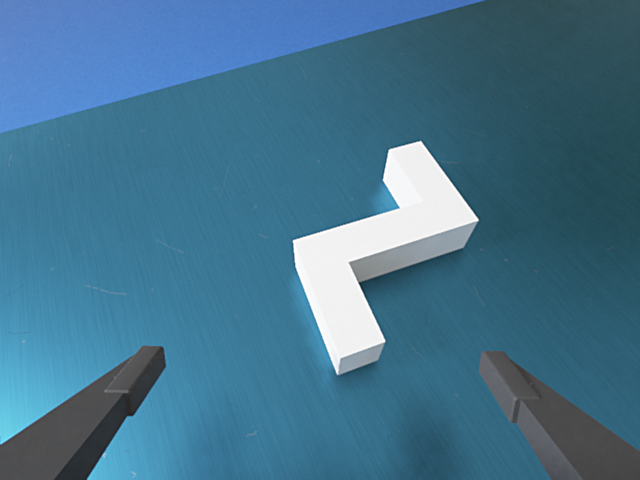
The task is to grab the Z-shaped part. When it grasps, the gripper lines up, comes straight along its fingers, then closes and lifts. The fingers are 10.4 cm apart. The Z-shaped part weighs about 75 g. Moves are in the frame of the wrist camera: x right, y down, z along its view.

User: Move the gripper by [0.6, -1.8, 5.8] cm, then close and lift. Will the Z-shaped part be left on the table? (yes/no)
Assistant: no

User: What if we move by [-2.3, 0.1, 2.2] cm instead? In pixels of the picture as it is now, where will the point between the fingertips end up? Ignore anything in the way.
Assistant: [263, 344]

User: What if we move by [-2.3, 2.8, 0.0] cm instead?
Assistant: [253, 442]

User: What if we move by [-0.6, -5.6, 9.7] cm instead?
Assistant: [310, 211]

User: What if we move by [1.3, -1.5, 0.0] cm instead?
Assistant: [362, 315]

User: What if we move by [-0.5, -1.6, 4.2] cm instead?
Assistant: [309, 293]

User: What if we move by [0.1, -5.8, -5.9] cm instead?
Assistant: [328, 140]
